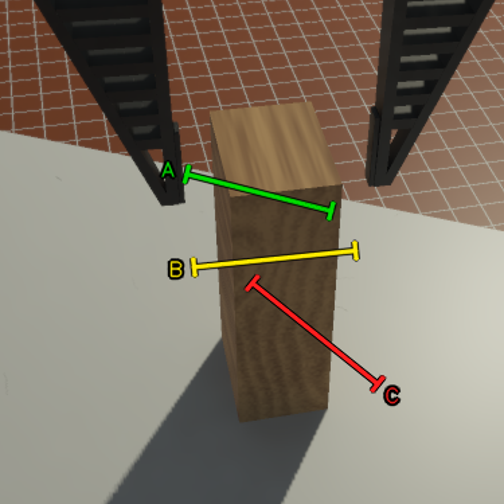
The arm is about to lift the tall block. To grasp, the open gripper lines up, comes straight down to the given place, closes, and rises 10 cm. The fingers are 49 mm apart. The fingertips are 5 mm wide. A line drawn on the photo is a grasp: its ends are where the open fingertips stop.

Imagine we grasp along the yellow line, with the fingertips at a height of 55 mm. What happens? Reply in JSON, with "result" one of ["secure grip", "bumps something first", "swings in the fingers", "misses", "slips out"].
{"result": "secure grip"}
